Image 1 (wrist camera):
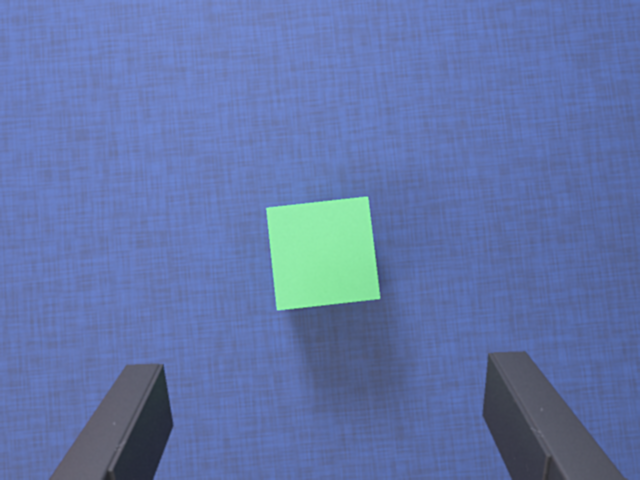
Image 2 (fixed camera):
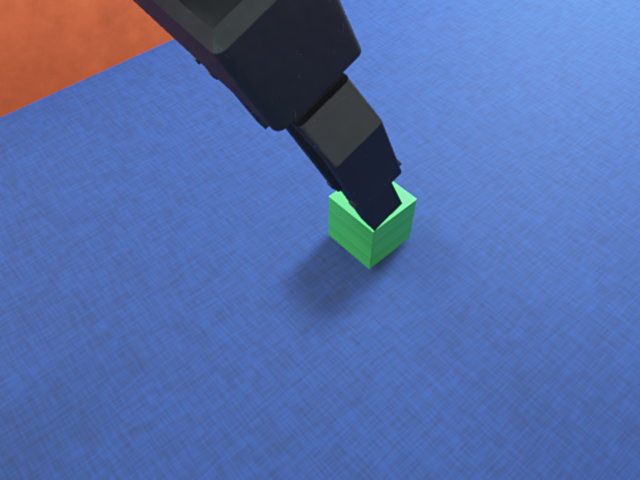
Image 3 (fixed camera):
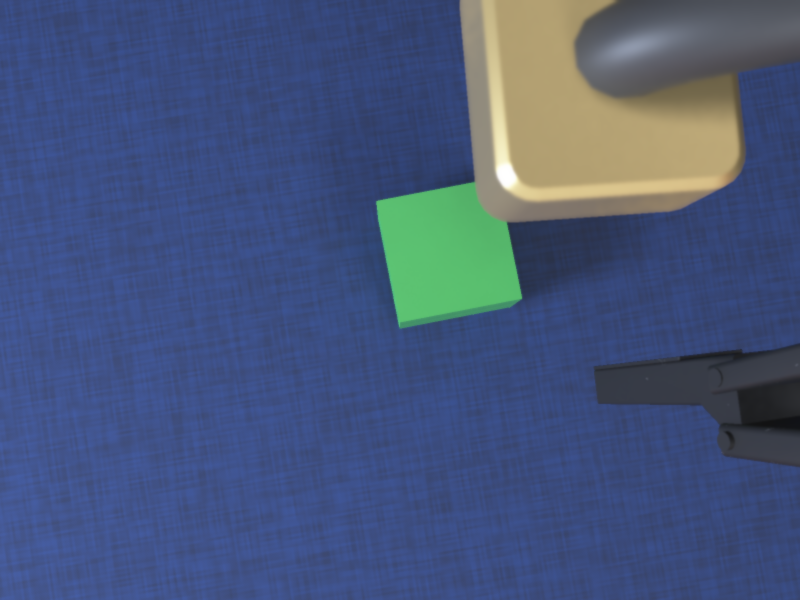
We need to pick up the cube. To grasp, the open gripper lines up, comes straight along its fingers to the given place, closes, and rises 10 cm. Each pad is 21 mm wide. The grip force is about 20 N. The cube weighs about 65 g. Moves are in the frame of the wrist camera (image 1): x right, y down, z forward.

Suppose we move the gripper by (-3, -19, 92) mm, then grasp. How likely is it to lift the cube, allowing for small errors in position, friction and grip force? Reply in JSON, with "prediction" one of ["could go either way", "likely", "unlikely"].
{"prediction": "likely"}

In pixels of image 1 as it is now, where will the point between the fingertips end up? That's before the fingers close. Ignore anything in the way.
(317, 289)
